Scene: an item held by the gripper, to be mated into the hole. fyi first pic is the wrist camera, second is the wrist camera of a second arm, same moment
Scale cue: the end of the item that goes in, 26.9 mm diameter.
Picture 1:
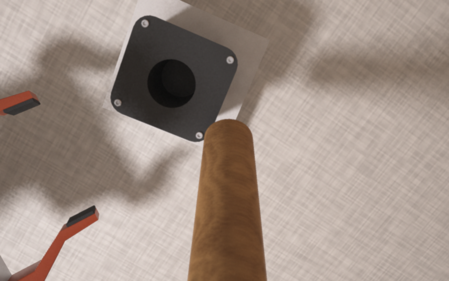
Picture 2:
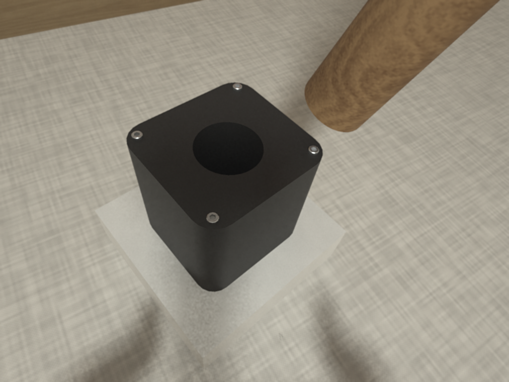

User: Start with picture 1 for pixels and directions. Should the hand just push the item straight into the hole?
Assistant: No. Swing the item's back end 18 degrees toward the top of the picture, pivoting on its tip. Shift the item 31.8 mm to the left and 29.5 mm toward the top of the picture. Then slide it straight in.
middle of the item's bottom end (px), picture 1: [228, 140]
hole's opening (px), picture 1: [171, 83]
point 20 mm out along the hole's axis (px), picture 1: [166, 87]
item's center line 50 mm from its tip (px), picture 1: [227, 203]
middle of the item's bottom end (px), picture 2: [334, 102]
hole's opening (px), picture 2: [228, 147]
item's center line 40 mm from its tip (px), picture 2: [410, 19]
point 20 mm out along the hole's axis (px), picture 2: [230, 106]
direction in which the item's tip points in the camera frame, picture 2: [-0.37, 0.40, 0.84]
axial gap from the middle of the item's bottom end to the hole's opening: 12.0 mm
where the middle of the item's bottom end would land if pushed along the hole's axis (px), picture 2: [326, 125]
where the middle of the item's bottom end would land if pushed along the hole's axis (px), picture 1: [228, 135]
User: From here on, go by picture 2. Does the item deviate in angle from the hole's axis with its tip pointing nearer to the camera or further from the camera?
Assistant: further
